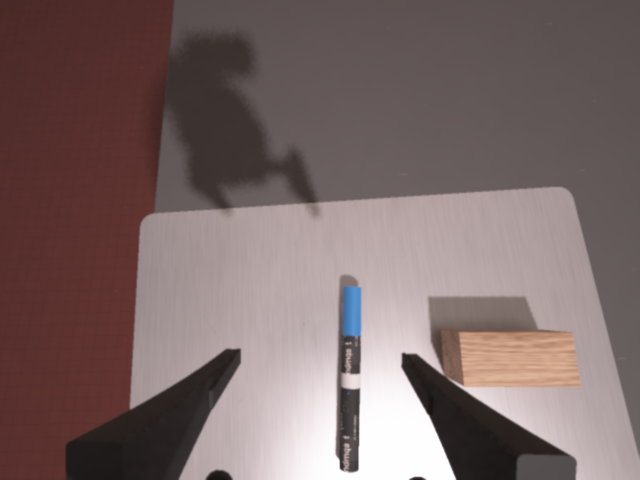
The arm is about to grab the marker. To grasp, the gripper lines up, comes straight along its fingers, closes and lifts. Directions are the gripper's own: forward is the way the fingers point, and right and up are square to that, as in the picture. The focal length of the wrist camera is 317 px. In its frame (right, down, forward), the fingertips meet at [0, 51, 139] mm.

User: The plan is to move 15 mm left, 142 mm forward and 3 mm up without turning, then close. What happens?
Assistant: A finger hits the marker on the way in.

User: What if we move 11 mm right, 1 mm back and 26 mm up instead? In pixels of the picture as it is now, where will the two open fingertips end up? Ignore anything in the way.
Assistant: [267, 298] and [430, 302]

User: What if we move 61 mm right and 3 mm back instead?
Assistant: [381, 362] and [546, 366]
